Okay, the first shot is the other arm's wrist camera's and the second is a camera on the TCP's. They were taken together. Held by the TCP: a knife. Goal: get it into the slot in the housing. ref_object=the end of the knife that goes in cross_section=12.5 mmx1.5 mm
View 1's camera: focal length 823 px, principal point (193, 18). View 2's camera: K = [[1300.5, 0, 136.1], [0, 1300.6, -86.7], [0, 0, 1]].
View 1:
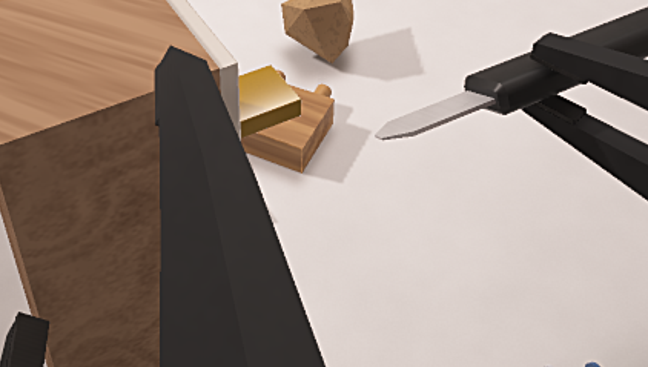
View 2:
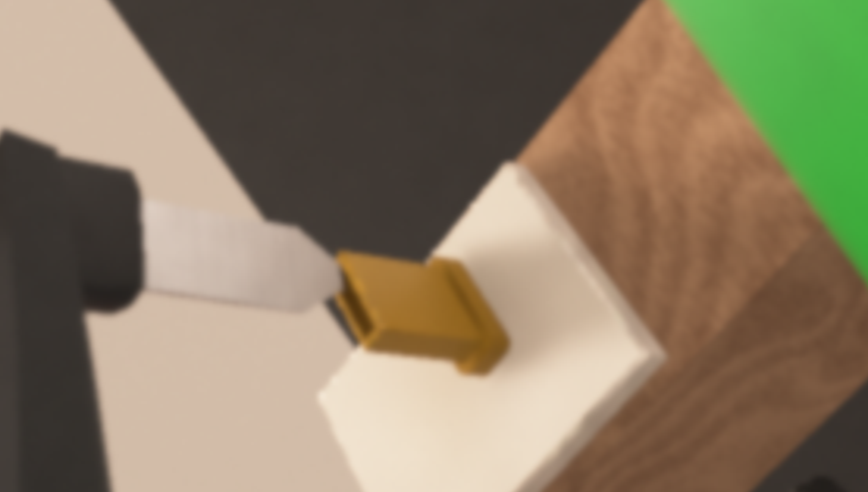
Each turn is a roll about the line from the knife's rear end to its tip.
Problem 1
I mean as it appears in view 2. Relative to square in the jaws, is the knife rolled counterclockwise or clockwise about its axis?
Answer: clockwise
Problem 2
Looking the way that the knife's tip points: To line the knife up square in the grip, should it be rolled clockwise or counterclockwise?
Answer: counterclockwise
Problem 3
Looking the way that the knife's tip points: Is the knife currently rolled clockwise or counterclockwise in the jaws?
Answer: clockwise
